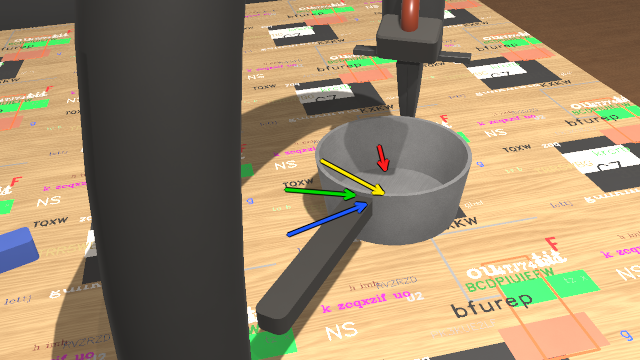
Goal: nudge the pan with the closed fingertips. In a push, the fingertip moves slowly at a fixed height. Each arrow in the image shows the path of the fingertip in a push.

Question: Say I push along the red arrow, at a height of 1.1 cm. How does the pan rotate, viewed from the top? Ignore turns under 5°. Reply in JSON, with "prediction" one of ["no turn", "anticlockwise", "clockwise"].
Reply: {"prediction": "no turn"}
